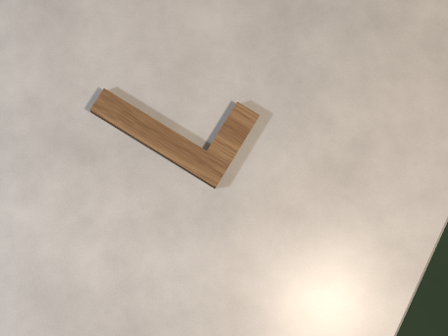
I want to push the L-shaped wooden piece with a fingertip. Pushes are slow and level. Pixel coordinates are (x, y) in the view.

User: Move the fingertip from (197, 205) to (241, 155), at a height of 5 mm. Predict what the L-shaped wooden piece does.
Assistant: It slides, and turns counterclockwise by about 30° (seen from above).
